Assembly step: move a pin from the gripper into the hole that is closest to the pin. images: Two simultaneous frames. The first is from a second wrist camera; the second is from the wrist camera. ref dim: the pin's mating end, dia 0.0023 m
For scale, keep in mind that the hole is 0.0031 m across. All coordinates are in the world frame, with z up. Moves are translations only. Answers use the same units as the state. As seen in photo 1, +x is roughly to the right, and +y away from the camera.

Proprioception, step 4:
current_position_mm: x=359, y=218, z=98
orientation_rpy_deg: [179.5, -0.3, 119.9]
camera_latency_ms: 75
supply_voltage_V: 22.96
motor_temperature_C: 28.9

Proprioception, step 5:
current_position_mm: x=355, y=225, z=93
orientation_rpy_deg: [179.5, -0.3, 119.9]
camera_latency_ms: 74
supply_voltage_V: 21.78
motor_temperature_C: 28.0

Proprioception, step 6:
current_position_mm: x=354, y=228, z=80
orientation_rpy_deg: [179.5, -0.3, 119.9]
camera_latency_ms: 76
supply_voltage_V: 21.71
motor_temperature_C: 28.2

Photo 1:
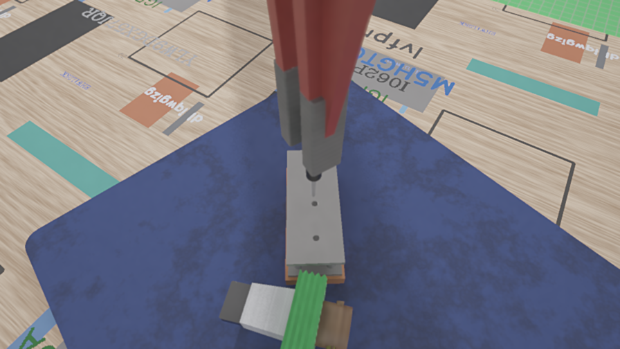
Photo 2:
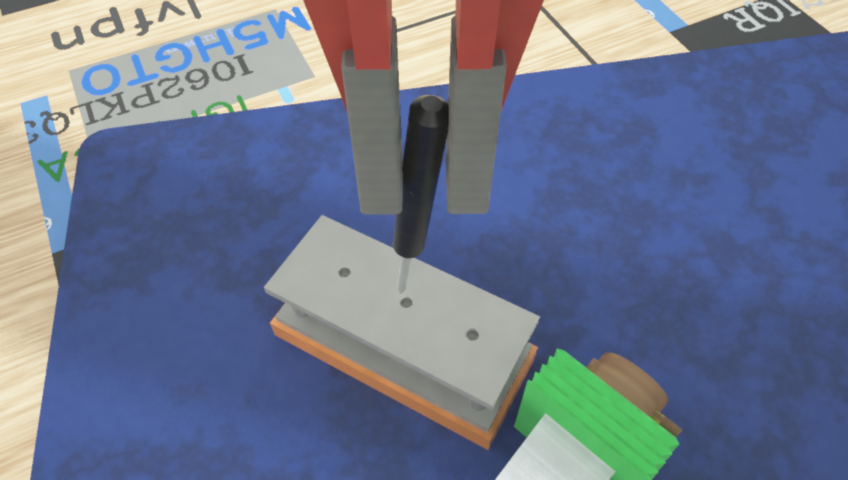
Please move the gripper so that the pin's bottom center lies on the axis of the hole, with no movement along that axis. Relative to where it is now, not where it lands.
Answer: x=1, y=-1, z=0
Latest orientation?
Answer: [179.5, -0.3, 119.9]
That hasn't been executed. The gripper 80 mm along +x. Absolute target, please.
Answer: x=434, y=228, z=80
